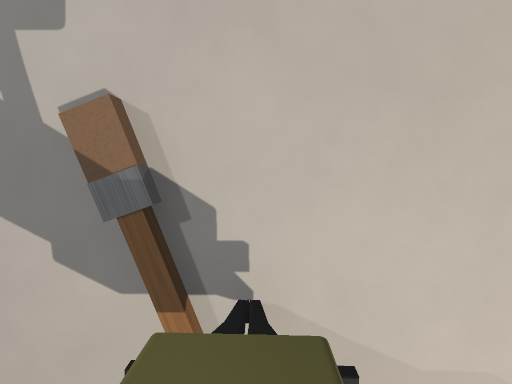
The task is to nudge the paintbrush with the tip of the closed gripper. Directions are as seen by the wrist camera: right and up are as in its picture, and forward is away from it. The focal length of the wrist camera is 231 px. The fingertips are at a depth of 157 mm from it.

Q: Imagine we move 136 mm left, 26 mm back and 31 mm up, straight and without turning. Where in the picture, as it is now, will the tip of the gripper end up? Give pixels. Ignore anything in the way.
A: [7, 271]

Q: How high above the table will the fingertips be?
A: 33 mm

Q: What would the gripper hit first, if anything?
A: Nothing
